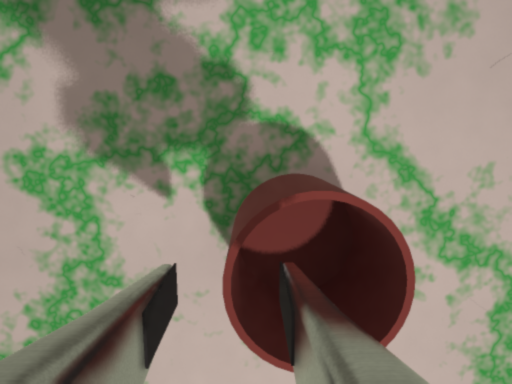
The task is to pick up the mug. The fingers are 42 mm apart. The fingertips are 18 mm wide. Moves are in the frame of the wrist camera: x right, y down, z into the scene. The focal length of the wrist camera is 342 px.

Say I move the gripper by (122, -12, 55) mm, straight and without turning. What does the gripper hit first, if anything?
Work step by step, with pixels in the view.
Path of the gripper's tip: (228, 282) to (449, 235)
Height above the table: 84 mm to 30 mm
After 21 mm, a finger hits the mug at (224, 287).
Answer: The mug
